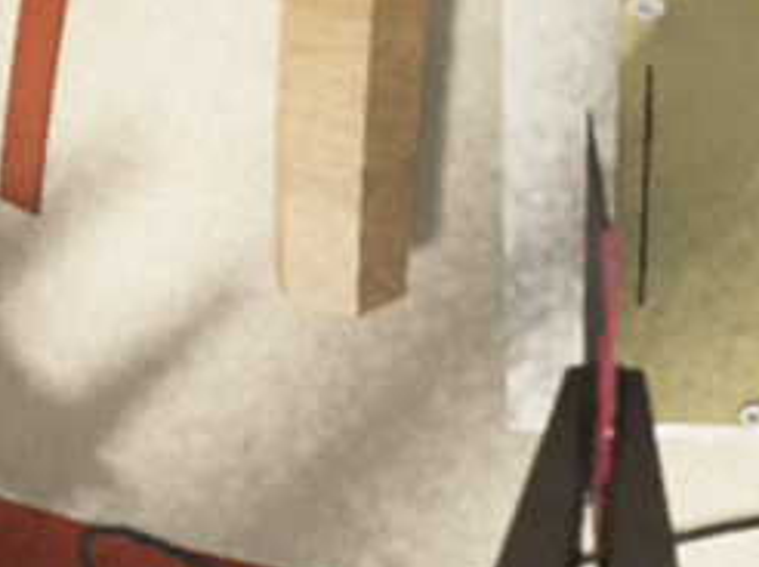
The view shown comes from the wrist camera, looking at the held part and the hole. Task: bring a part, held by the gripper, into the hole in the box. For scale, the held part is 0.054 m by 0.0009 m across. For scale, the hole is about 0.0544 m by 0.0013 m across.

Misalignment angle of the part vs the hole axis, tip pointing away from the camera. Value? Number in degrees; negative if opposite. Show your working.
Tip at [585, 232]
50 mm back along its center line: [595, 333]
If it were straight, that would be at [565, 352]
The difference has a component of 20.6 px nearer to the camera
At about 5.24 px/mm, that's 20.6 / 5.24 = 3.9 mm
Its tail end leans asin(3.9 / 50) = 4° that way, so its tip points further from the camera
=> +4
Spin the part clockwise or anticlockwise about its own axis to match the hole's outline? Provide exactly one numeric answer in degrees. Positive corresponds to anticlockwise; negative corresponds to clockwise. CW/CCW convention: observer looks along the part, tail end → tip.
0
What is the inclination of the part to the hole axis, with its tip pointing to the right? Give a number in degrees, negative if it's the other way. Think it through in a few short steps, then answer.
Tip at [585, 232]
50 mm back along its center line: [595, 333]
If it were straight, that would be at [565, 352]
The difference has a component of 28.1 px to the right
At about 6.1 px/mm, that's 28.1 / 6.1 = 4.6 mm
Its tail end leans asin(4.6 / 50) = 5° that way, so its tip points to the left
=> -5
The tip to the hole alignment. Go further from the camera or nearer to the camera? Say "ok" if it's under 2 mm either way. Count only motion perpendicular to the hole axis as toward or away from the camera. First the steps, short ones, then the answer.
Tip at [585, 232], hole at [645, 191]
Gap along the axis ≈ 3.8 mm
Pushed straight in, it lands at [587, 225]
Its miss has a component of 38.9 px further from the camera
Scale that way ≈ 4.34 px/mm
Offset = 38.9 / 4.34 = 9.0 mm
=> nearer
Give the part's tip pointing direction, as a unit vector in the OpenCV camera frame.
[0.01, -0.29, 0.96]
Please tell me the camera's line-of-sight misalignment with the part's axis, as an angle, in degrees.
19°
